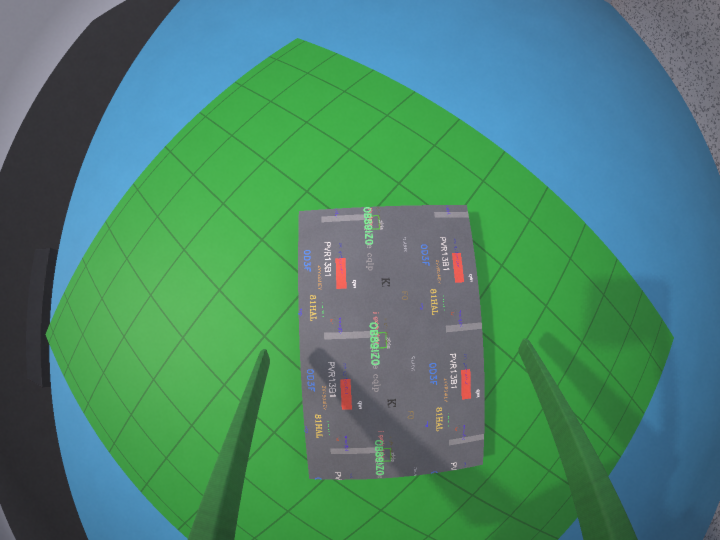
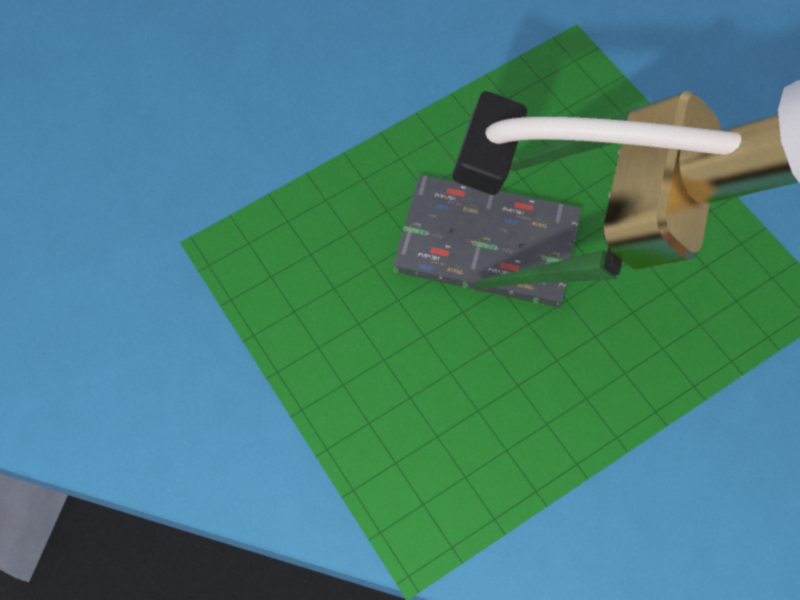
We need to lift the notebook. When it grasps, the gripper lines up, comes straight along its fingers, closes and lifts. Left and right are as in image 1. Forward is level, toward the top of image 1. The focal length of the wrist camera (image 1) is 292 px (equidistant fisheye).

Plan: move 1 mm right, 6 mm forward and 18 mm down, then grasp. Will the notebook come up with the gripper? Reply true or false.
true

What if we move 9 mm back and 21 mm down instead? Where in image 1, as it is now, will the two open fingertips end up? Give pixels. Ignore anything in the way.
(283, 369) and (499, 360)

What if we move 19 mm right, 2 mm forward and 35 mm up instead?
(292, 362) and (608, 334)

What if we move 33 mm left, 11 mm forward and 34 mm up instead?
(148, 317) and (478, 316)

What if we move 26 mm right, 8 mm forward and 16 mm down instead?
(336, 337) and (546, 323)
